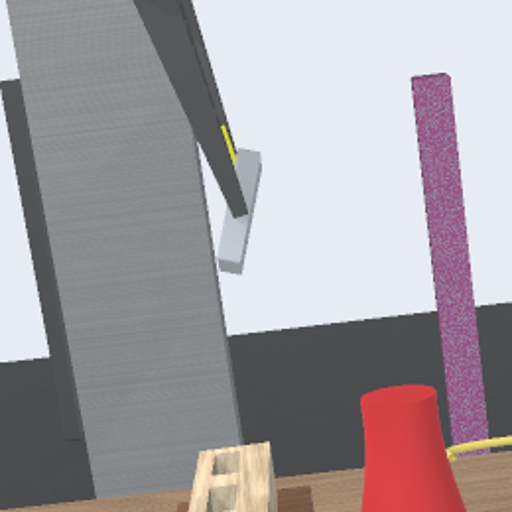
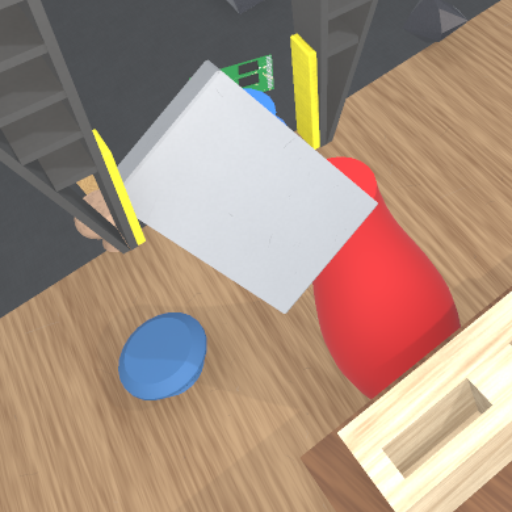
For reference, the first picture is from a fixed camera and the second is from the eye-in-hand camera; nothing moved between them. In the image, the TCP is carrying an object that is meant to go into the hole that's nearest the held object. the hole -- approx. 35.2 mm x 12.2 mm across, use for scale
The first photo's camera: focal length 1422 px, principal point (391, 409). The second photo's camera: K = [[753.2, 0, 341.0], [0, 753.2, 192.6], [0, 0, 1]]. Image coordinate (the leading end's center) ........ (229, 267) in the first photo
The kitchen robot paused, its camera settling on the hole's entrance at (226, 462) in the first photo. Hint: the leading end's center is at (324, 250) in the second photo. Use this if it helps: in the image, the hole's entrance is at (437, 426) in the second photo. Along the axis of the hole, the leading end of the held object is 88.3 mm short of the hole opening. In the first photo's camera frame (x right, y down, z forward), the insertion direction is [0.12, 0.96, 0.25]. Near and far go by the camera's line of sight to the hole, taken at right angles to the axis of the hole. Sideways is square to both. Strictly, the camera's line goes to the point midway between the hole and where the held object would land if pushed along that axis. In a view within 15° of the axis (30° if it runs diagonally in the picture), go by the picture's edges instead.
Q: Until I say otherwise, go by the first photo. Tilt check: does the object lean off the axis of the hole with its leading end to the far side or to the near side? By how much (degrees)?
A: Near side, 17°

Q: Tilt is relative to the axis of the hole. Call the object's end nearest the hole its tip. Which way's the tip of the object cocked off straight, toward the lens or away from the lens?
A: Toward

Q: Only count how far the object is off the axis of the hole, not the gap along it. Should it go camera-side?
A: Yes.

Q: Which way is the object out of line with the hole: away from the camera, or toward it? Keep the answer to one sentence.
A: It is out of line away from the camera.

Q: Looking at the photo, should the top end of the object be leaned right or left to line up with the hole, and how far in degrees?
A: Left, 19°

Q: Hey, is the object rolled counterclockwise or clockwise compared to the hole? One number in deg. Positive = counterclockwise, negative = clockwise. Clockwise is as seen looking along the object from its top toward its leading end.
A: 0
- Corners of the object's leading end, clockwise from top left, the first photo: (217, 259), (238, 263), (240, 275), (220, 271)
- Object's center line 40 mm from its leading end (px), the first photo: (246, 180)
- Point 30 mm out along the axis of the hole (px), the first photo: (216, 399)
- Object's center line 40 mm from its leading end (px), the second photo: (195, 154)
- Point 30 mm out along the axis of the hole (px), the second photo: (418, 387)
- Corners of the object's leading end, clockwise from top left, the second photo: (360, 191), (377, 205), (287, 312), (274, 293)
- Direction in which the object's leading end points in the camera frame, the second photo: [0.65, 0.54, 0.54]
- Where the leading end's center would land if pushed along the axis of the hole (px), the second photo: (401, 400)
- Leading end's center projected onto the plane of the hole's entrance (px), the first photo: (257, 456)

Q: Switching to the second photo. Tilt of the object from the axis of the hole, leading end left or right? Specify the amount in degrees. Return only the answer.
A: Right, 22°

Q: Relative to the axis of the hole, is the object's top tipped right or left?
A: Left
